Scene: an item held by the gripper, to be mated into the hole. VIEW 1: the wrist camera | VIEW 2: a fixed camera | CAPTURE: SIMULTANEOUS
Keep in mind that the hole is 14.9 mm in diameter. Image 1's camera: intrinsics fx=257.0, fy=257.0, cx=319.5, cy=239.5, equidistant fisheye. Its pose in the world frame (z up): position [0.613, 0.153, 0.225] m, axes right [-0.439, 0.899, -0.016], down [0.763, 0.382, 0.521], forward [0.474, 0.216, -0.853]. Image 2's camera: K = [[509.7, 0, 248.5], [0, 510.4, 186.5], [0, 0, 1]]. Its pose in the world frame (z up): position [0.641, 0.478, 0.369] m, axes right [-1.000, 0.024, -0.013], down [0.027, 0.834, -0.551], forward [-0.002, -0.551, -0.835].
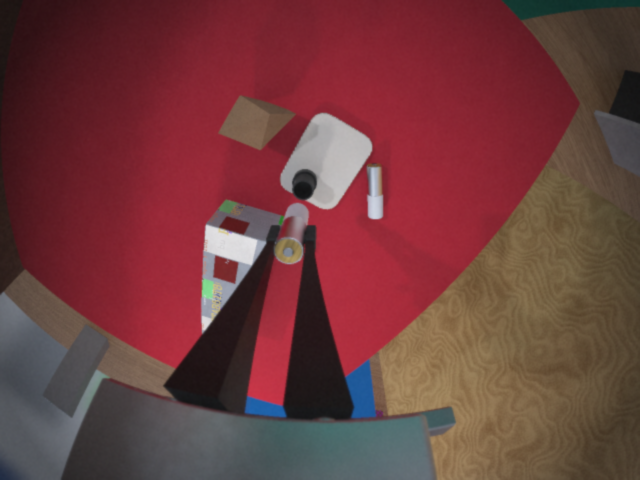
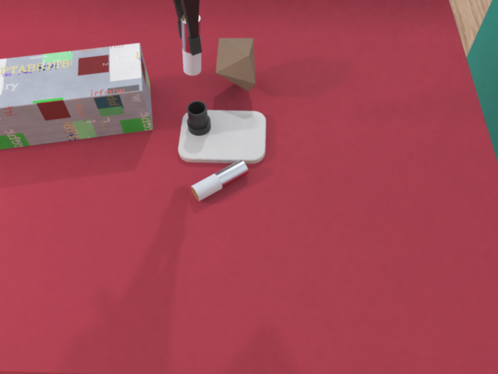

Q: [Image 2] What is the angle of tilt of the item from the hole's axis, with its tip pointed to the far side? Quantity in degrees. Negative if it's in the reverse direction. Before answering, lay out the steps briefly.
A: If it were straight, the item would be seen about 47° from end-on
It's seen about 48° from end-on
Its rear end leans 48 - 47 = 1° to the far side, so its tip points to the near side
Answer: -1
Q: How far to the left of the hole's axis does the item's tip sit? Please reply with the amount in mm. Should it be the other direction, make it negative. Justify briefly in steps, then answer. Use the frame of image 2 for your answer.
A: Tip at [192, 69], hole at [196, 108]
Gap along the axis ≈ 45.0 mm
Pushed straight in, it lands at [197, 107]
Its miss has a component of 1.0 px right
Scale that way ≈ 1.13 px/mm
Offset = 1.0 / 1.13 = 0.9 mm
Answer: -0.9
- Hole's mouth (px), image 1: [302, 190]
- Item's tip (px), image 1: [297, 213]
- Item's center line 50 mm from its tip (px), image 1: [288, 251]
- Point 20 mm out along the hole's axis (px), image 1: [300, 199]
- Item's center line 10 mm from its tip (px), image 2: [192, 60]
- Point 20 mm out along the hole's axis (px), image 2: [194, 92]
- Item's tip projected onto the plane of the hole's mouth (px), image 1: [302, 189]
